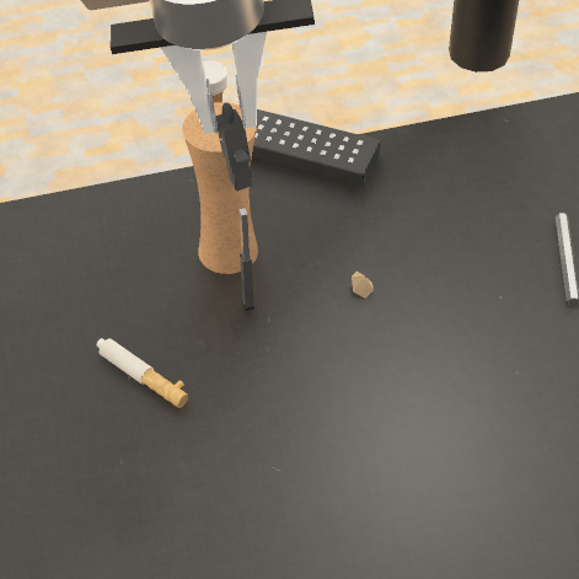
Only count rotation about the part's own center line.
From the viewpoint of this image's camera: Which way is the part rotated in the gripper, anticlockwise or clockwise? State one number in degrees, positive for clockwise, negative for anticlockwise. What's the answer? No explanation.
-17
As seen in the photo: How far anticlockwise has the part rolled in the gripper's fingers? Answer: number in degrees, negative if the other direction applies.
+17
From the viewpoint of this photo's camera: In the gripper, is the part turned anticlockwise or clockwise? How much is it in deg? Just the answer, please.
17° anticlockwise
